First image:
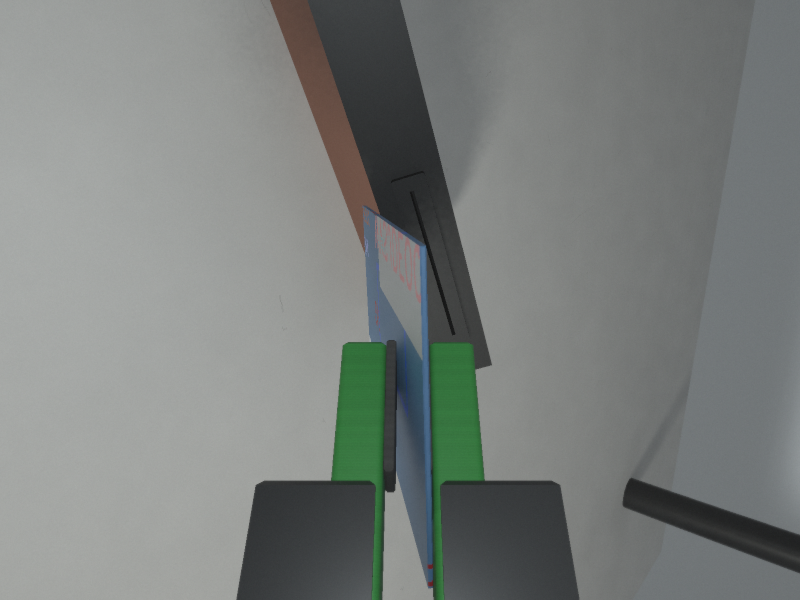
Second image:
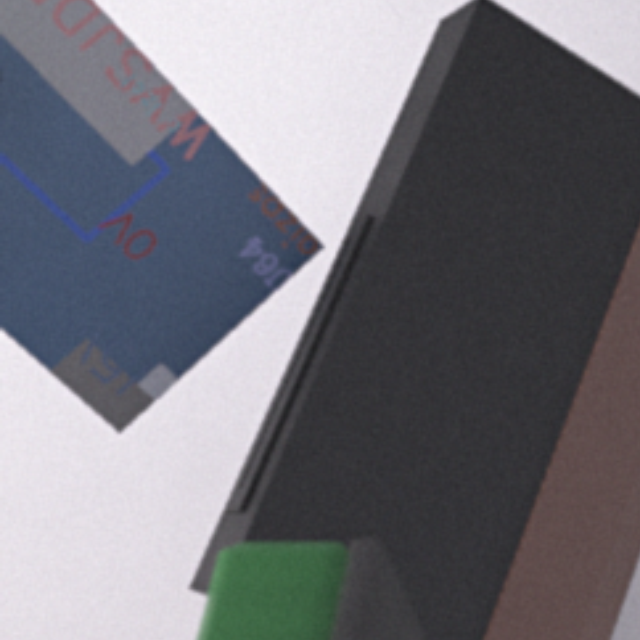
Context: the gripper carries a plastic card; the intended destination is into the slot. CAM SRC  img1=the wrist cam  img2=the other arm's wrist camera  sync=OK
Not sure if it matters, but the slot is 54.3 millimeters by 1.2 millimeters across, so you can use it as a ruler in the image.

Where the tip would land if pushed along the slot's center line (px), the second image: (266, 358)
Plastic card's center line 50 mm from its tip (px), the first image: (392, 351)

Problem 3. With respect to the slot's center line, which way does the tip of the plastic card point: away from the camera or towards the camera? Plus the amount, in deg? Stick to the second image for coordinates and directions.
Away, 6 degrees

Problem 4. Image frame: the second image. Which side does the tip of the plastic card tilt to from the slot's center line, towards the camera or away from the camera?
Away
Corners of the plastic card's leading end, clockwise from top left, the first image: (362, 210), (365, 210), (374, 376), (371, 376)
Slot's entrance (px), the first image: (434, 269)
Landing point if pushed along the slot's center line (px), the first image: (367, 281)
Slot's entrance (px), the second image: (296, 359)
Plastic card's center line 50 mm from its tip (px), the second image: (28, 148)

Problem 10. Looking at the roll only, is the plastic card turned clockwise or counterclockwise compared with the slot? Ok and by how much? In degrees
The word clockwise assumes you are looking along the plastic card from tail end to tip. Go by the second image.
Clockwise, 17 degrees

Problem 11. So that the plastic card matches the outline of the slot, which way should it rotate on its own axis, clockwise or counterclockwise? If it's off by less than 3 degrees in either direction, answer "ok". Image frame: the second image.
Counterclockwise

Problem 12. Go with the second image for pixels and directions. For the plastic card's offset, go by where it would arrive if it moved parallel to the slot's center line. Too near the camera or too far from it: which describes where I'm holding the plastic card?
Too far from it.
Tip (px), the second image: (224, 338)
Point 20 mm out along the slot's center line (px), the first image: (443, 304)

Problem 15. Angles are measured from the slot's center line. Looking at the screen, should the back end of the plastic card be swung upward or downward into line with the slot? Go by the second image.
downward

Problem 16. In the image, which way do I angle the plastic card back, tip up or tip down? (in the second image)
Tip up
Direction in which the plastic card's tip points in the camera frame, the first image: [-0.17, -0.24, 0.96]
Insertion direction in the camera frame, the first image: [-0.09, -0.55, 0.83]
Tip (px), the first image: (368, 296)
